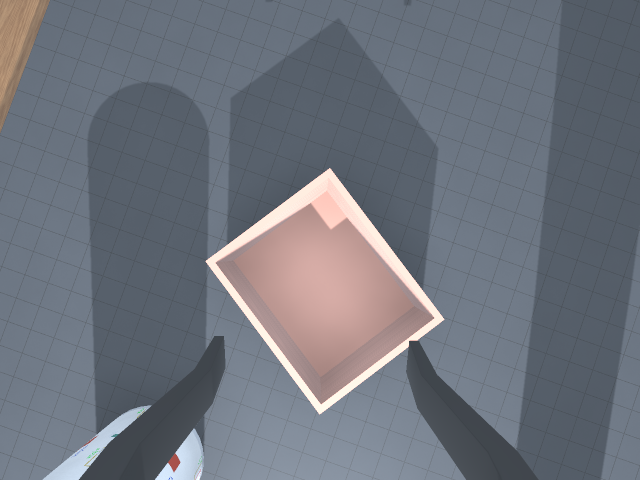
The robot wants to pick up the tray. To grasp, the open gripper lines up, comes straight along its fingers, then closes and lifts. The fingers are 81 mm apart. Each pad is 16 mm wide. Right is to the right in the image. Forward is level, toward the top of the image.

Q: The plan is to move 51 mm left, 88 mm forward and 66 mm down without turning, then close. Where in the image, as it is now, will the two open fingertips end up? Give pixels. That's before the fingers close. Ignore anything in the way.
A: [165, 178] and [300, 182]

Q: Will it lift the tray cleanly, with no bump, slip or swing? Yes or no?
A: No
